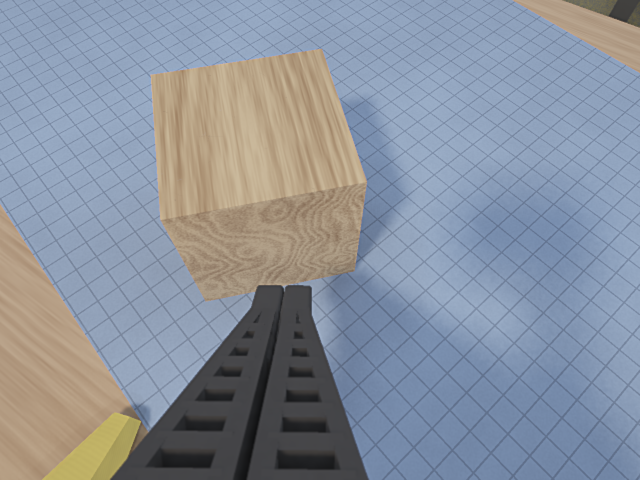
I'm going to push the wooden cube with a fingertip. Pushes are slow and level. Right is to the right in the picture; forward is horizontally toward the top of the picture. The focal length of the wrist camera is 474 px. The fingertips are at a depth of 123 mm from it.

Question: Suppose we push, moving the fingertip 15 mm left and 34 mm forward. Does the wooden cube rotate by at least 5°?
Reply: Yes.

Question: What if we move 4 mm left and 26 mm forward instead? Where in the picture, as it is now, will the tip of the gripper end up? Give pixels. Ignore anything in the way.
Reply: (272, 218)

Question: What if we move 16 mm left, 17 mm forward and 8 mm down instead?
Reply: (233, 256)
